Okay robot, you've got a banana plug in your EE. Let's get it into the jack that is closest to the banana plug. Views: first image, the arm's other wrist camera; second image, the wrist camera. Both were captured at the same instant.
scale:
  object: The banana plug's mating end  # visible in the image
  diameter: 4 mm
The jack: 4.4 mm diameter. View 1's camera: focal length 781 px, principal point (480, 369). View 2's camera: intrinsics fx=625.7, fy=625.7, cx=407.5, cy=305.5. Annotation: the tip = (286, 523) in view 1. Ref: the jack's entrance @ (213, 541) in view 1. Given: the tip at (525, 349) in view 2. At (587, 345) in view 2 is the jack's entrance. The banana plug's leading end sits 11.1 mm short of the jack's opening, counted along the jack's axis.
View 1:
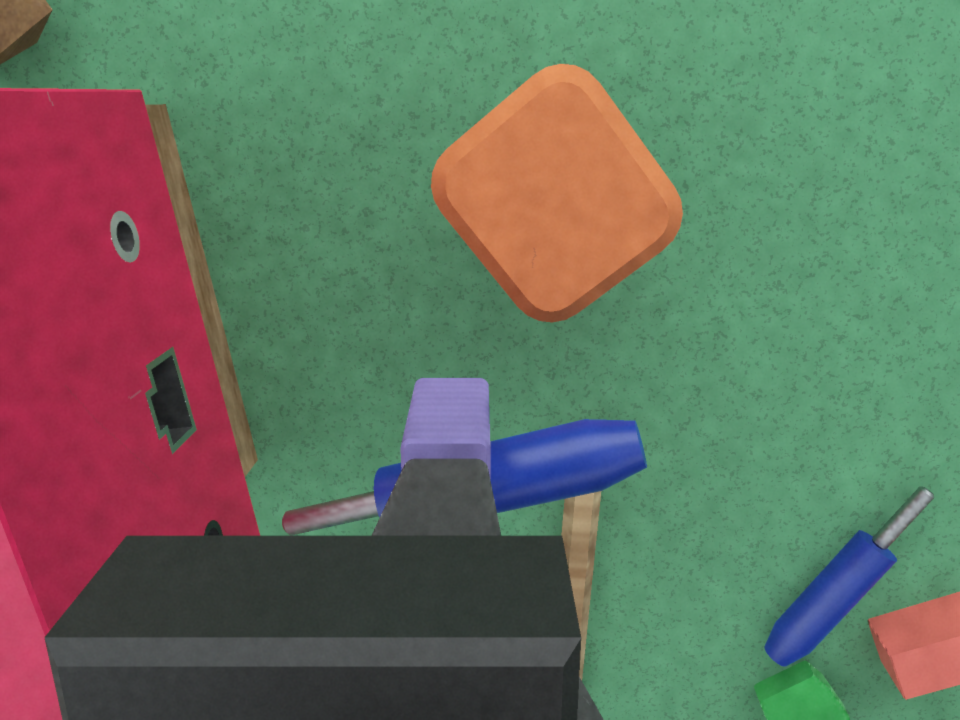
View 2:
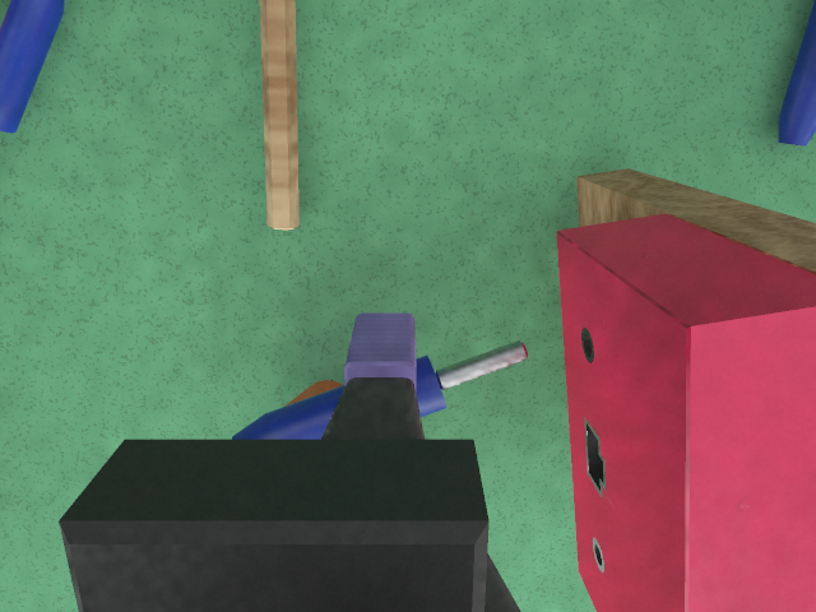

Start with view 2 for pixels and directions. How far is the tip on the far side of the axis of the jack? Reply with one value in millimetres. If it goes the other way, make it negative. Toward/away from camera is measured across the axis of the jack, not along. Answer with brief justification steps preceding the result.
View 2: tip at (525, 349), jack at (587, 345)
View 1: tip at (286, 523), jack at (213, 541)
Let g be the gap along the axis, d the offset away from view 2's camera, and s the offset downward in view 2
s ≈ -1.1 mm
In view 2 it looks 11.5 mm out along the axis: 0.96 g + 0.28 d = 11.5
In view 1 it looks -1.7 mm across the axis (down is positive): -0.82 d - 0.58 s = -1.7
Solving: g = 11.1 mm, d = 2.9 mm
Answer: 2.9

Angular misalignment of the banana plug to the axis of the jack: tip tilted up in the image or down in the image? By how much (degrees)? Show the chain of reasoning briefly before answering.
Tip at (525, 349)
30 mm back along its center line: (377, 402)
If it were straight, that would be at (370, 373)
The difference has a component of 29.9 px down in the image
At about 5.29 px/mm, that's 29.9 / 5.29 = 5.7 mm
Its rear end leans asin(5.7 / 30) = 11° that way, so its tip points up in the image
Answer: up, 11°

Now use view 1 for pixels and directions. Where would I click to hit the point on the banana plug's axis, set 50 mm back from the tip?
(589, 455)

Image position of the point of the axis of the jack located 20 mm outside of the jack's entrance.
(335, 530)

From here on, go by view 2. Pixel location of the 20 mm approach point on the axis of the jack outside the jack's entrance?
(482, 362)

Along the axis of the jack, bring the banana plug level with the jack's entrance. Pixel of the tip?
(582, 340)

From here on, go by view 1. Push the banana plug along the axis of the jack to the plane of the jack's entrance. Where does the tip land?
(220, 530)

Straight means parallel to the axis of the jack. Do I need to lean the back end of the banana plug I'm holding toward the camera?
No.

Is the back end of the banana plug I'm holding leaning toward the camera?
Yes.

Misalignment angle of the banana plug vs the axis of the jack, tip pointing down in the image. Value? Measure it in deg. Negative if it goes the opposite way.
6
